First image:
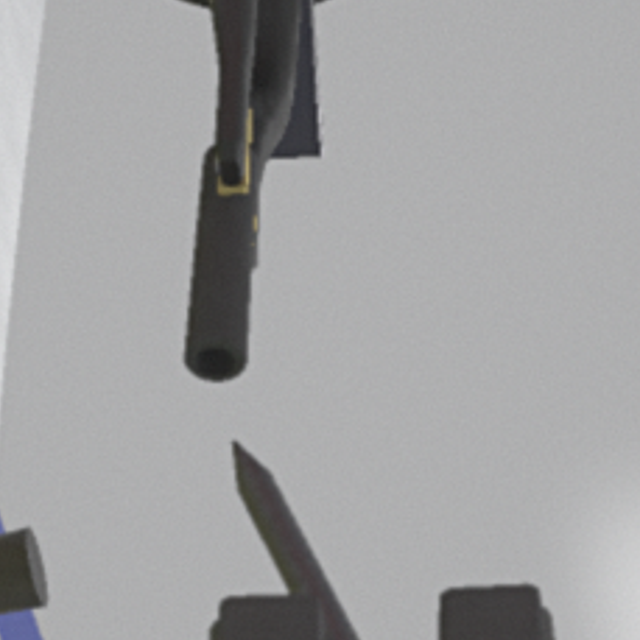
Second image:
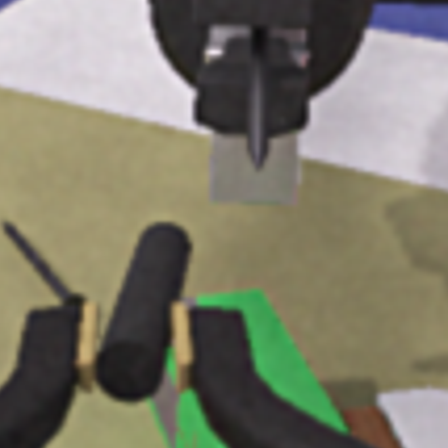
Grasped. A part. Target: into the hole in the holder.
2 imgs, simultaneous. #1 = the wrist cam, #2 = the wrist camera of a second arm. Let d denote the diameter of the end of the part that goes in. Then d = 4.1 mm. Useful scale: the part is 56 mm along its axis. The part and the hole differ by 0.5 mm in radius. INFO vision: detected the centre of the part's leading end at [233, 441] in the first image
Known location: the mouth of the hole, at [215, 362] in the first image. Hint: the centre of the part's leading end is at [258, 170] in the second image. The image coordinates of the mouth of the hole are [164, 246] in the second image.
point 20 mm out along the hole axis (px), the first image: [207, 483]
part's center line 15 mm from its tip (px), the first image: [287, 545]
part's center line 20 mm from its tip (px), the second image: [258, 101]
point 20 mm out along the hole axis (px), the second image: [176, 204]
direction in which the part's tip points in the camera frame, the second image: [-0.09, 0.58, -0.81]
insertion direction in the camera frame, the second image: [-0.12, 0.22, -0.97]
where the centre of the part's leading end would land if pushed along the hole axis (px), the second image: [254, 220]
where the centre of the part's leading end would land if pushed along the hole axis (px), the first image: [242, 281]
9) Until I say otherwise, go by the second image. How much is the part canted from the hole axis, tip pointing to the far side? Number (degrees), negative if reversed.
+22
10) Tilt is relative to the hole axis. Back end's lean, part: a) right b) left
b
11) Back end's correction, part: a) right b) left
a
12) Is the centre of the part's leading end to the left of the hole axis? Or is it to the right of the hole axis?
right
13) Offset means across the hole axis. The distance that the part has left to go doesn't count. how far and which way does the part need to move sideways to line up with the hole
12 mm left
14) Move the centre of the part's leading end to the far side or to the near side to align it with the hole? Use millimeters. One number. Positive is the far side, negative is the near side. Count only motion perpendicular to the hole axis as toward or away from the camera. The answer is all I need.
+7
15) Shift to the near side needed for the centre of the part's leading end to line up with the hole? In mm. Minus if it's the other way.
-7
